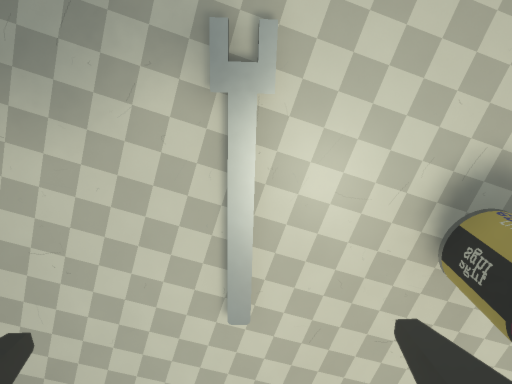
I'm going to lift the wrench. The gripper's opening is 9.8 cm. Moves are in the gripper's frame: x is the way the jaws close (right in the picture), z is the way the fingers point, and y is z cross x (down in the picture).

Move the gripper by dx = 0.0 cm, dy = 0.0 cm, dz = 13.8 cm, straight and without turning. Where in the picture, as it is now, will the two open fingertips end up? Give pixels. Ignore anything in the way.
(157, 182) and (307, 178)

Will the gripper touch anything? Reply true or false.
false

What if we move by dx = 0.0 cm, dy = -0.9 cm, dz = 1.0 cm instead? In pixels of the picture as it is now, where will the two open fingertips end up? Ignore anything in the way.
(45, 289) and (384, 278)

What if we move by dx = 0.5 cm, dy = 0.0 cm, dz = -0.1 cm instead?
(50, 340) and (414, 327)
